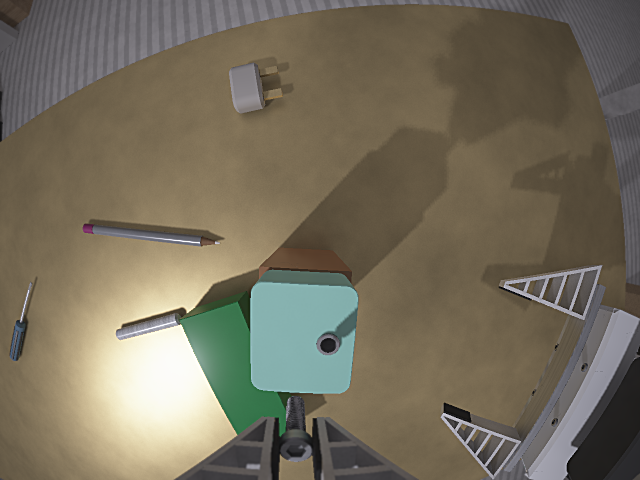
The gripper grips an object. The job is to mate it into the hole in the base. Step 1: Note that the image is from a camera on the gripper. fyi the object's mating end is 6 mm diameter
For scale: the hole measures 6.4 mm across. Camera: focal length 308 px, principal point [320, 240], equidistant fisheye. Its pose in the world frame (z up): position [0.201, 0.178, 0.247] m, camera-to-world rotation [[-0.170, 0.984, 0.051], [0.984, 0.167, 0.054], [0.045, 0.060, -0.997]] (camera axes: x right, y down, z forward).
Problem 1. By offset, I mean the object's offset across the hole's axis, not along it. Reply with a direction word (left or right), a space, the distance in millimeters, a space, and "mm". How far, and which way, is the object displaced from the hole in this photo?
left 12.8 mm
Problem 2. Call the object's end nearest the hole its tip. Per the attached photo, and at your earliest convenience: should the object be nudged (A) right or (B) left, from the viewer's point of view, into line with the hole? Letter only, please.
A
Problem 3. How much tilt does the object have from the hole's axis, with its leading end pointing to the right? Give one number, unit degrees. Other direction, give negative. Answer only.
-1.8
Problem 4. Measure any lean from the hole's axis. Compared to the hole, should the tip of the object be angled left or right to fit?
Right.
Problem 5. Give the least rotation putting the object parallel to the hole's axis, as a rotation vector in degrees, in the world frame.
[1, 2, 0]
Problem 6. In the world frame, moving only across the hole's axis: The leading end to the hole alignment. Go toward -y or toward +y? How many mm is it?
10.1 mm +y
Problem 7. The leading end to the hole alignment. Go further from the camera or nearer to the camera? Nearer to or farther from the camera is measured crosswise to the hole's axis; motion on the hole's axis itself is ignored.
Nearer
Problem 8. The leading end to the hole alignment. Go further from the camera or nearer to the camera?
Nearer
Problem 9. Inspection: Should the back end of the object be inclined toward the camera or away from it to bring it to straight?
The back end should be inclined 1.8° away from the camera.
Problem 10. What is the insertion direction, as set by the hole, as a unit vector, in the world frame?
[0.00, 0.00, -1.00]
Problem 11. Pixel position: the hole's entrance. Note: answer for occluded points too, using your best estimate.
[328, 345]
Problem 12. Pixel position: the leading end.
[295, 402]
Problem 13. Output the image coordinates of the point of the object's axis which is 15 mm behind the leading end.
[295, 428]
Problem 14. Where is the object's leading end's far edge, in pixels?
[296, 409]
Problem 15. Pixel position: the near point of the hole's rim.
[328, 338]
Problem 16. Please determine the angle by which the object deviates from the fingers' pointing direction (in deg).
0.0
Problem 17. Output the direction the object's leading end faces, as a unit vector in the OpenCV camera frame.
[-0.07, -0.03, 1.00]
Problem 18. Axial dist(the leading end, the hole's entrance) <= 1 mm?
No
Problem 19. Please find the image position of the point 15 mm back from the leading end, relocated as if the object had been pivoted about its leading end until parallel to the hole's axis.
[294, 429]
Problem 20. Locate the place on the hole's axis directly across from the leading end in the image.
[333, 370]
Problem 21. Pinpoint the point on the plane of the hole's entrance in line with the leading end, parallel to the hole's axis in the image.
[297, 373]
